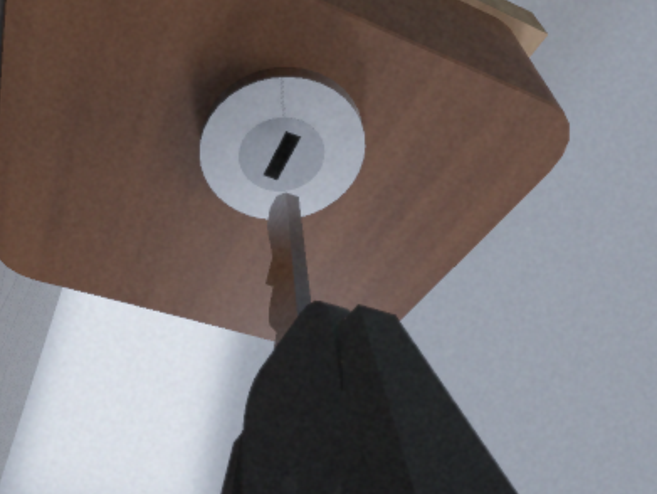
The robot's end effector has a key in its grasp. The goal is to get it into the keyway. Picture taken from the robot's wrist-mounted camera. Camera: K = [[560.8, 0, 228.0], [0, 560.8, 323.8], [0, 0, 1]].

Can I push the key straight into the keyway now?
Not yet. Move the key 0.8 mm to the right and 0.6 mm toward the viewer. Then slide it straight in.
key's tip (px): (279, 204)
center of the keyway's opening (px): (281, 156)
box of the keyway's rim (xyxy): [262, 130, 301, 180]
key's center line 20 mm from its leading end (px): (286, 294)
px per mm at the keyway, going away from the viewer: 5.0
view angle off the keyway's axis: 35°
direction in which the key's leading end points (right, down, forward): [0.01, -0.76, 0.65]

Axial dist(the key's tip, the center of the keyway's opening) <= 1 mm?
no
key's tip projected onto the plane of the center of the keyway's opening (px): (276, 159)
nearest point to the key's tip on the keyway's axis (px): (284, 200)
